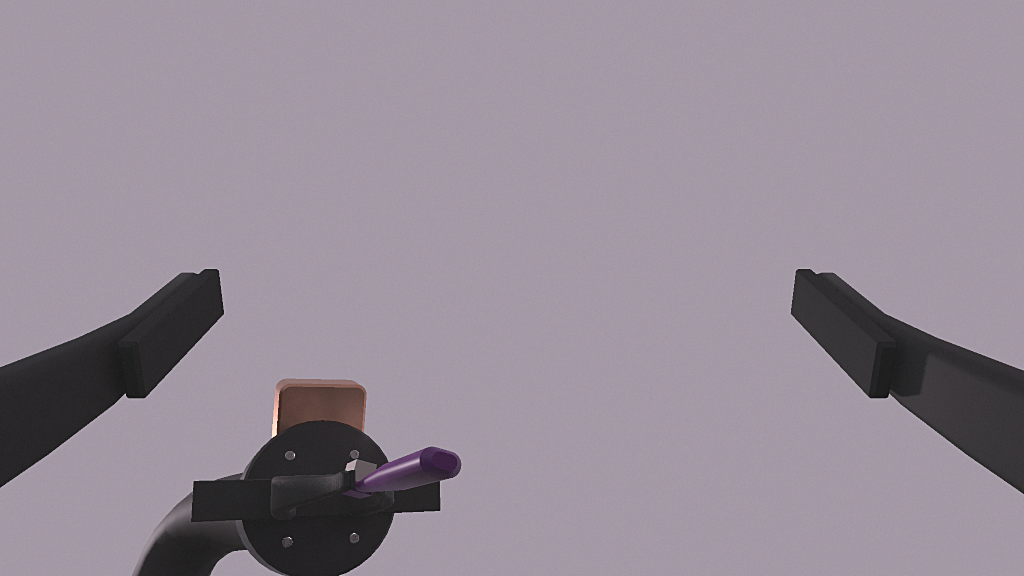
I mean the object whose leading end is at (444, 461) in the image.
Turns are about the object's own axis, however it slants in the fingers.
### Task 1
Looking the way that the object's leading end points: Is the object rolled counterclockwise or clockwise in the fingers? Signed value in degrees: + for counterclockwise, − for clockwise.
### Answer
16
